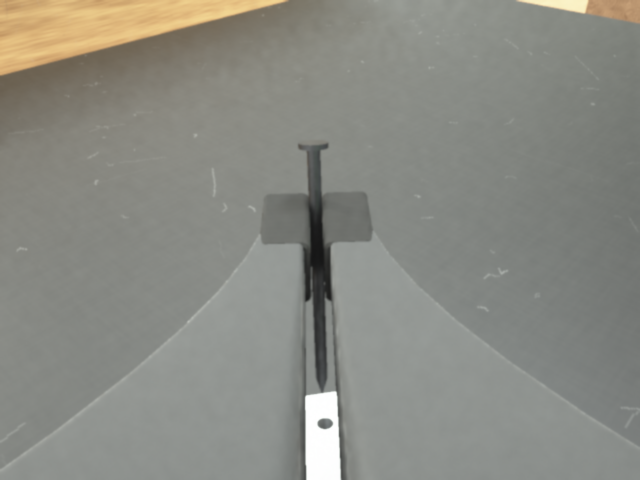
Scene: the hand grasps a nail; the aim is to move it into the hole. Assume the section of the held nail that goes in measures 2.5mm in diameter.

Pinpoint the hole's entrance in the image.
[325, 423]
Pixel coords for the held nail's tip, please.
[322, 393]
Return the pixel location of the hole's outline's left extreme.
[316, 423]
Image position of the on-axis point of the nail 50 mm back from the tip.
[313, 155]
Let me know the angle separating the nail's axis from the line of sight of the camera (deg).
57°
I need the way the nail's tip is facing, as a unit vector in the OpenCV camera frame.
[0.03, 0.95, 0.32]
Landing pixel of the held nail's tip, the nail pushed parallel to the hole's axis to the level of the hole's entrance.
[323, 426]
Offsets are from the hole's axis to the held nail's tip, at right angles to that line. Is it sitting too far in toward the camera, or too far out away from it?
Too far in toward the camera
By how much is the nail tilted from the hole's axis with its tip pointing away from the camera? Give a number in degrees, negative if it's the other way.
-7
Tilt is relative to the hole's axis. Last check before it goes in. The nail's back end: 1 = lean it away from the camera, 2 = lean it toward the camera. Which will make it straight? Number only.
2
